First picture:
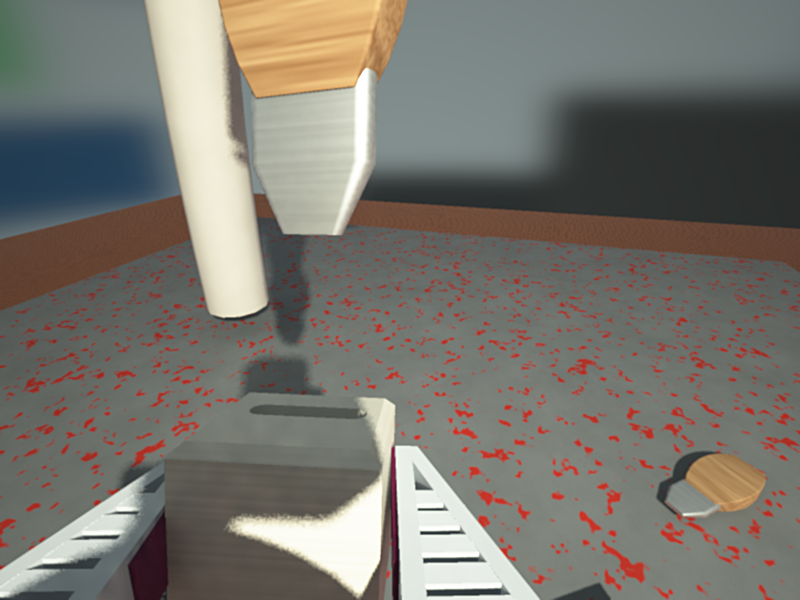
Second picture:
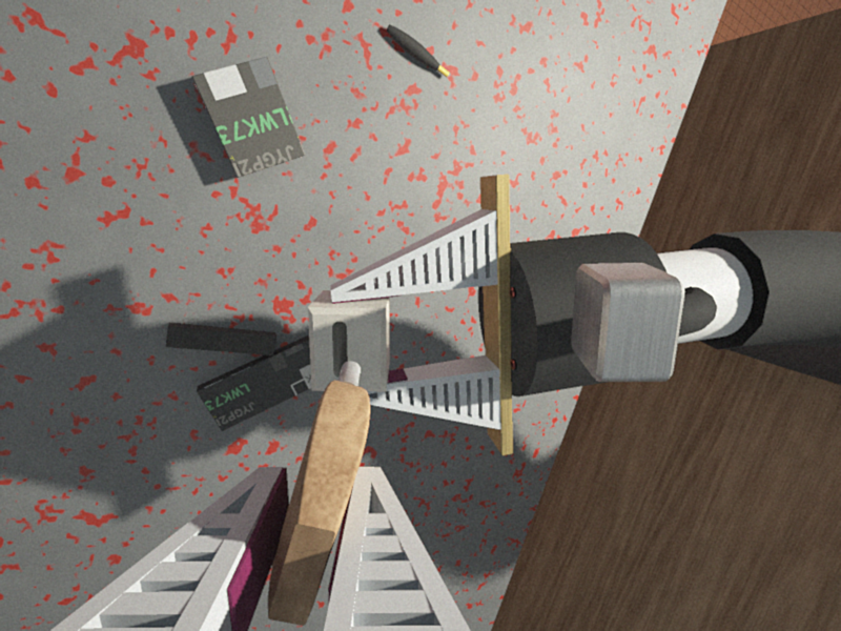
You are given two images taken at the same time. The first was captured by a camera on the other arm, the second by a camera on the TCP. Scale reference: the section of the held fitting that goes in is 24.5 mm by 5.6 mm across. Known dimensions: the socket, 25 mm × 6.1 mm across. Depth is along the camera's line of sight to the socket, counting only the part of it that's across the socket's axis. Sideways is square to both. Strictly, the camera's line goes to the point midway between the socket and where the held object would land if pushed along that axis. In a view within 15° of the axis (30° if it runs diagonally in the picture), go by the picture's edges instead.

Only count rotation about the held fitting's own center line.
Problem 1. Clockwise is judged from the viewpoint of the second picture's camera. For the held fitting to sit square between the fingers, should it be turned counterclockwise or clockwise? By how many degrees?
counterclockwise, 17 degrees
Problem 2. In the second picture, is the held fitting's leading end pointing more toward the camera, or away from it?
away
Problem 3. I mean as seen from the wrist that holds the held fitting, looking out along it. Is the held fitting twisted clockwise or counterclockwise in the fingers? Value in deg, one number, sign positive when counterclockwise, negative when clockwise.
-17
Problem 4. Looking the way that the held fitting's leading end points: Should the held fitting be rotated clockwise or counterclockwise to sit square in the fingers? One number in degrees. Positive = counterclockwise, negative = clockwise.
+17
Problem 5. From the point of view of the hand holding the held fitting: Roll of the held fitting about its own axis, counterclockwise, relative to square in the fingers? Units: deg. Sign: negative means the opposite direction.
-17
